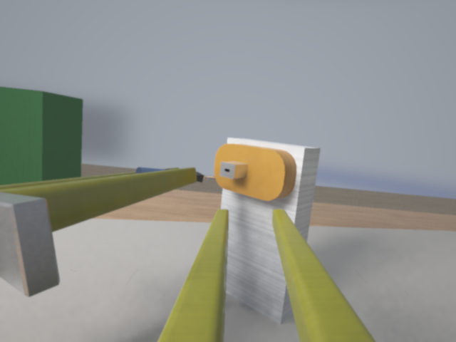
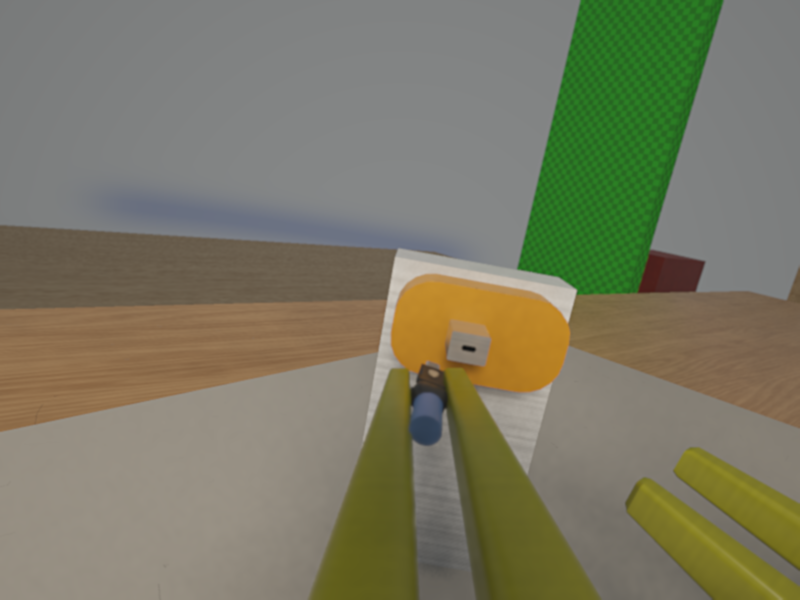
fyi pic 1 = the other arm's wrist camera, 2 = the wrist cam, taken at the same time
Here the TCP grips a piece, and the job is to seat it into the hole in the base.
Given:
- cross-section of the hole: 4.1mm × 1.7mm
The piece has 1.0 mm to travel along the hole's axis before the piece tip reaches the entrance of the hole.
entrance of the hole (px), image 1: (227, 170)
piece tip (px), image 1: (213, 178)
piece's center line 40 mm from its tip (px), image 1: (154, 173)
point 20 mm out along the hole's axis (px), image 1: (201, 172)
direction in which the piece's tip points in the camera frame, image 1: [0.68, 0.07, 0.73]
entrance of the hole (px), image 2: (468, 348)
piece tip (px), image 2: (432, 364)
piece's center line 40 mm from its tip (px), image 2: (427, 414)
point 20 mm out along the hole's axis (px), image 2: (476, 376)
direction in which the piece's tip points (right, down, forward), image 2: [0.09, -0.11, 0.99]
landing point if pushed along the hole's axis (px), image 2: (432, 363)
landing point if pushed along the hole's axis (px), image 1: (215, 177)
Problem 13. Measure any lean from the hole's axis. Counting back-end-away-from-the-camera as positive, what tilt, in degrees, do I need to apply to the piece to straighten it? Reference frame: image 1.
-2 degrees
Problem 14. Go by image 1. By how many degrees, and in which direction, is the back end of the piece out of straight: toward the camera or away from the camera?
2°, away from the camera
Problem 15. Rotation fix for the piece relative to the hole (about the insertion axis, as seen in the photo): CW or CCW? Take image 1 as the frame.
CCW
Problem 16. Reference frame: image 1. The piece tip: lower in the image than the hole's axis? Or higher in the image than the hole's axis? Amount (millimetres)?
lower, 3.8 mm
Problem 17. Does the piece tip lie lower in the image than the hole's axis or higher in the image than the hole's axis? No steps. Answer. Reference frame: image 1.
lower
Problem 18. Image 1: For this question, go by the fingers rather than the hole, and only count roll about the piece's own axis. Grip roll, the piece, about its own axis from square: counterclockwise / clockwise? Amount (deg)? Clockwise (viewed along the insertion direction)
clockwise, 19°
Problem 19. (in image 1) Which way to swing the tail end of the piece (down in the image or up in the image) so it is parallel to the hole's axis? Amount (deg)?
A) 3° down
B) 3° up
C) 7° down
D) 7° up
C
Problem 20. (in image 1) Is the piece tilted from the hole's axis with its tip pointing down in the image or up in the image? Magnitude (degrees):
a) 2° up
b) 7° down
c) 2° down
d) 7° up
b
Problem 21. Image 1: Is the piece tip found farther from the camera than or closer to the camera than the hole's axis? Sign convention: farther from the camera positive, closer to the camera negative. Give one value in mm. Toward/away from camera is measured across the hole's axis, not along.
10.1
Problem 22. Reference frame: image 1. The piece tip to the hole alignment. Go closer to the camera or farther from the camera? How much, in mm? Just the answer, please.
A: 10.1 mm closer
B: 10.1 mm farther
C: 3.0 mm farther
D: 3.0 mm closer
A
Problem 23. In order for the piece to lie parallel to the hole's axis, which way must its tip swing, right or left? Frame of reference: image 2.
left
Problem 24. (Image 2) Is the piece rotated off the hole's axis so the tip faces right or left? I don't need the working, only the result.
right
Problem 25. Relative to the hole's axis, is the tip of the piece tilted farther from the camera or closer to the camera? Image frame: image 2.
farther
